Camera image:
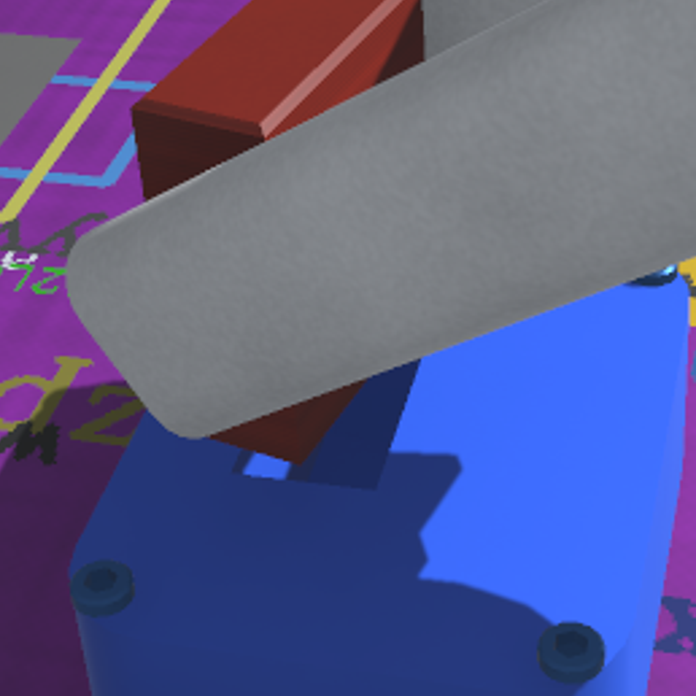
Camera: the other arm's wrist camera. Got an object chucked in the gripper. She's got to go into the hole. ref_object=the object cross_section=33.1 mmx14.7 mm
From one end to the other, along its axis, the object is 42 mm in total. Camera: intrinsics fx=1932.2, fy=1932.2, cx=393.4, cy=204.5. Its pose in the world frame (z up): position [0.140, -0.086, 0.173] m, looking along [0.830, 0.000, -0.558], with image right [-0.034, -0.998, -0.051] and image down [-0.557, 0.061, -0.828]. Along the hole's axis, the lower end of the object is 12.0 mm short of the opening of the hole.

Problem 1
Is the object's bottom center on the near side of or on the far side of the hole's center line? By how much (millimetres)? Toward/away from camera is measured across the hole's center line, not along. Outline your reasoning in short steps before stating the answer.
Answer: Bottom at [315, 362], hole at [341, 382]
Gap along the axis ≈ 12.0 mm
Pushed straight in, it lands at [322, 444]
Its miss has a component of 59.2 px to the near side
Scale that way ≈ 5.51 px/mm
Offset = 59.2 / 5.51 = 10.7 mm
So: near side, 10.7 mm

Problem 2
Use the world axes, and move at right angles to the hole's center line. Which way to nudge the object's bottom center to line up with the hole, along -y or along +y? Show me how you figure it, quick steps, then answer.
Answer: Move right ≈ 2.8 mm, along [0.05, -1.00, 0.00]
Move to the far side ≈ 10.7 mm, along [1.00, 0.05, 0.00]
y: 2.8 × -1.0 + 10.7 × 0.05 = -2.3 mm
So: -y

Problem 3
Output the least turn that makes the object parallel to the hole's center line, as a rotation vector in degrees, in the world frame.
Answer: [0, 0, 0]

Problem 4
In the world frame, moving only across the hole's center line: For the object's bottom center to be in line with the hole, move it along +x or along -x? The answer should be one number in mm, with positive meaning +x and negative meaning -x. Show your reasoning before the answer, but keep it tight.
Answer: Move right ≈ 2.8 mm, along [0.05, -1.00, 0.00]
Move to the far side ≈ 10.7 mm, along [1.00, 0.05, 0.00]
x: 2.8 × 0.05 + 10.7 × 1.0 = 10.8 mm
So: 10.8

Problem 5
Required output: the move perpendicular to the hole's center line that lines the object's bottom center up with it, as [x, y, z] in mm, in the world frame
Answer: [10.9, -2.3, 0.0]

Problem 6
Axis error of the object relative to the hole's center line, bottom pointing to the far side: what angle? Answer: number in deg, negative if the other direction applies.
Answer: 0

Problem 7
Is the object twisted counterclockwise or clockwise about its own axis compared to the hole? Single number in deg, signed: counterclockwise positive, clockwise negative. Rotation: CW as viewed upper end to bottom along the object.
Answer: -13

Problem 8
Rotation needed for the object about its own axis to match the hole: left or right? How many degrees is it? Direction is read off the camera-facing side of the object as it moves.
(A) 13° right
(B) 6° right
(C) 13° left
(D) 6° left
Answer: A

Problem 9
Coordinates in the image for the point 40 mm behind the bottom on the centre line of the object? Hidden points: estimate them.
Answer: [283, 47]

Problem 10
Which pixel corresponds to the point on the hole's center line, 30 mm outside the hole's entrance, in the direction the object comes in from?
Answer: [323, 172]

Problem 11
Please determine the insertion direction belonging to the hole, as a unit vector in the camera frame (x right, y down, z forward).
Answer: [0.05, 0.83, 0.56]

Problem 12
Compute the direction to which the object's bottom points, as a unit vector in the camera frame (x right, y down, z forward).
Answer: [0.06, 0.83, 0.56]
